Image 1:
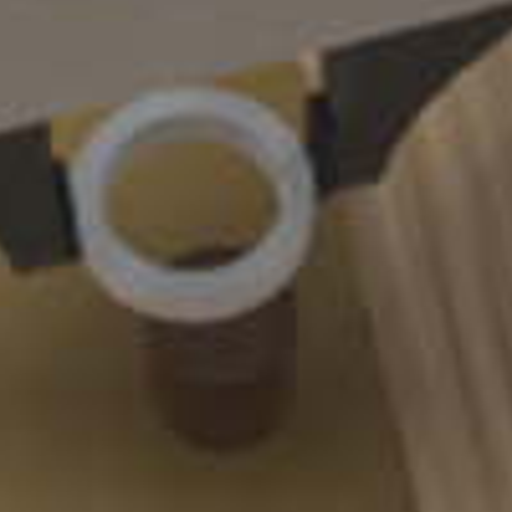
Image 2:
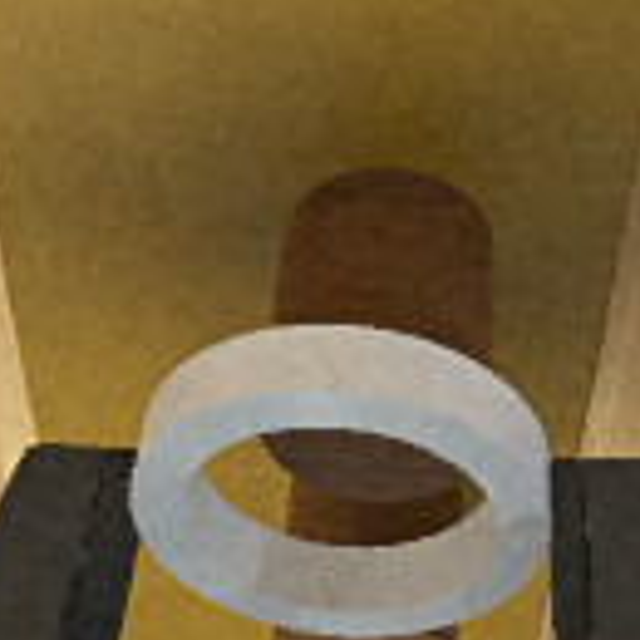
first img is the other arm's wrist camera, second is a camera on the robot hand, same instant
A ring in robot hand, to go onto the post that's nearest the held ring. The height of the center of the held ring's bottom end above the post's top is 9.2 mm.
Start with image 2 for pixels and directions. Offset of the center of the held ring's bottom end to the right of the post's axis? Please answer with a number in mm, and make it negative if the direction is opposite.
-1.8

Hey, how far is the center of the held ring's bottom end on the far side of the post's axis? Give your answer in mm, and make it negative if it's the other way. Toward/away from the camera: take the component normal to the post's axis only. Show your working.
Image 2: leading end at (345, 460), post at (374, 431)
Image 1: leading end at (192, 215), post at (220, 313)
Let g be the gap along the axis, d the offset away from image 2's camera, and s the offset to the right in image 2
s ≈ -1.8 mm
In image 2 it looks 2.1 mm out along the axis: 0.77 g + 0.64 d + 0.01 s = 2.1
In image 1 it looks 10.7 mm out along the axis: 0.44 g - 0.89 d + 0.14 s = 10.7
Solving: g = 9.2 mm, d = -7.8 mm
Final answer: -7.8

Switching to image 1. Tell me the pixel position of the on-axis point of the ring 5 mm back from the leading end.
(191, 193)

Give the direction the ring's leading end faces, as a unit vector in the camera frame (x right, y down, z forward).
[0.07, 0.45, 0.89]

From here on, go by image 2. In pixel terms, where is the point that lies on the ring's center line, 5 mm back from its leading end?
(339, 522)

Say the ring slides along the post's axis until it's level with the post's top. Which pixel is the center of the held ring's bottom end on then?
(355, 357)

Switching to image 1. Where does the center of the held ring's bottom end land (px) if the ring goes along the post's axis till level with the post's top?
(193, 254)

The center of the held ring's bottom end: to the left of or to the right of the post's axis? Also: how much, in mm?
left, 2.9 mm

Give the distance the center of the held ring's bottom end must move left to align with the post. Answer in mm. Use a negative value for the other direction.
-2.9
